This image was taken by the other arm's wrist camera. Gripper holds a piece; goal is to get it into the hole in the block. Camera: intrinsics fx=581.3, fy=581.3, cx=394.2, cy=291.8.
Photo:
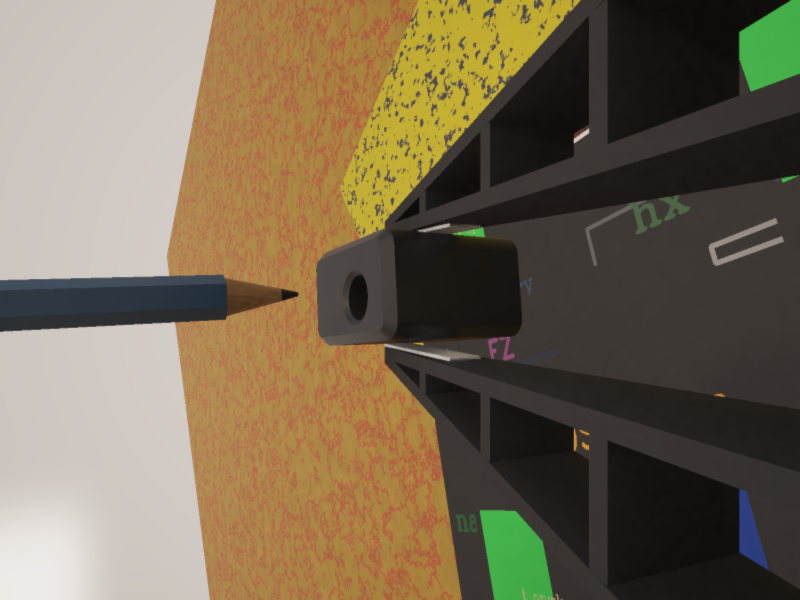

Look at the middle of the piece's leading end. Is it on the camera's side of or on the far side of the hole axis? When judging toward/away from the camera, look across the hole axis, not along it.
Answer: Far side
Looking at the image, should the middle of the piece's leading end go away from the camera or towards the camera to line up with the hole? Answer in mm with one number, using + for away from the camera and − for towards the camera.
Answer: -3.9
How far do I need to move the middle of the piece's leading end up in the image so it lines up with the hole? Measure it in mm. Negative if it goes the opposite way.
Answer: -0.6
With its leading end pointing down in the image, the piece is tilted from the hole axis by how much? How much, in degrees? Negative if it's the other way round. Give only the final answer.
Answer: -3.1
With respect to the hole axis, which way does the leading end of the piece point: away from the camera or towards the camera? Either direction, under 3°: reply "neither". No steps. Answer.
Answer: Towards
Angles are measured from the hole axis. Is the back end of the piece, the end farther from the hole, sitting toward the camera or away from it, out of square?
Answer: Away from it
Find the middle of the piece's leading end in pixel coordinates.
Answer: [298, 294]
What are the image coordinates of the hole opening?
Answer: [354, 297]
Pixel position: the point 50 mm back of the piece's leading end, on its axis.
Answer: [53, 303]
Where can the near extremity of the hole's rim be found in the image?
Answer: [365, 297]
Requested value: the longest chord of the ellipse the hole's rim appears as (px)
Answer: 45 px
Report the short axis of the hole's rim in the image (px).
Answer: 21 px
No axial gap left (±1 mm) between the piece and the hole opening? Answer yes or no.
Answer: No
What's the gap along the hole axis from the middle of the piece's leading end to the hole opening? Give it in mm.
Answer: 13.0 mm
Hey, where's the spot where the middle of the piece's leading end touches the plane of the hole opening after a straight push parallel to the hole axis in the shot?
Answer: [347, 295]
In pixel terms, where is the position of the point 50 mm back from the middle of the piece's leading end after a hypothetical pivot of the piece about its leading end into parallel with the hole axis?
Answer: [51, 290]
